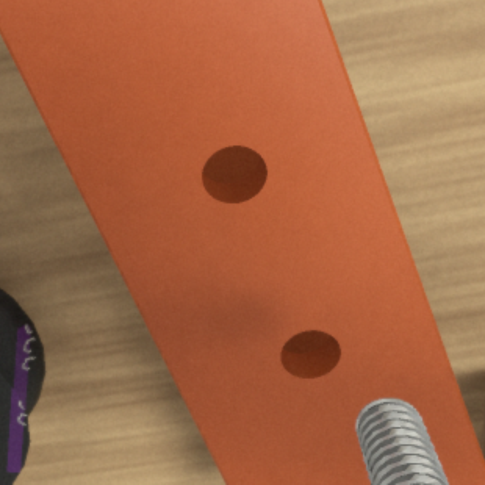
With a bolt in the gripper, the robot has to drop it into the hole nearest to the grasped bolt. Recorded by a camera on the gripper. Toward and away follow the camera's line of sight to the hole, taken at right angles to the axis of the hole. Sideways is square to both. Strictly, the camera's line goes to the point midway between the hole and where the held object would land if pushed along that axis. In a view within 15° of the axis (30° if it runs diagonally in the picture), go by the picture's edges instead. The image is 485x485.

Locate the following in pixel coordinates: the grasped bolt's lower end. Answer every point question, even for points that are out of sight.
(388, 424)
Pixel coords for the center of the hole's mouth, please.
(310, 354)
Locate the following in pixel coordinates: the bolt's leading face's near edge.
(378, 397)
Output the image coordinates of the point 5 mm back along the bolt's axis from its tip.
(400, 458)
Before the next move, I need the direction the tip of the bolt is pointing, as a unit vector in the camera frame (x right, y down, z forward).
[0.15, -0.26, 0.95]
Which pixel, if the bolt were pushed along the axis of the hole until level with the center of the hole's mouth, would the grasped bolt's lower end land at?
(334, 300)
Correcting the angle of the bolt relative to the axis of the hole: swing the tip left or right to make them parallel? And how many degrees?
left, 3°
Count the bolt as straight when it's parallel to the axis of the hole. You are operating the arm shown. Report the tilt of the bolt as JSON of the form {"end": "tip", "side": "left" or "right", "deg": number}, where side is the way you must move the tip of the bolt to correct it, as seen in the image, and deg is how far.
{"end": "tip", "side": "left", "deg": 3}
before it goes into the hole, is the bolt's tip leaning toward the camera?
no
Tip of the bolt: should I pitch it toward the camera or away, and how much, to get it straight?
Toward, 10°
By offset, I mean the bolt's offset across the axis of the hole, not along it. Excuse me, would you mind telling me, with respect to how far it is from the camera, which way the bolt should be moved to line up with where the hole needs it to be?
Farther from the camera
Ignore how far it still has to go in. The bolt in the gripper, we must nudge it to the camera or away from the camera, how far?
Away from the camera, 6.1 mm.
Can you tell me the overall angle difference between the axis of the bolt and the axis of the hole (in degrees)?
11°
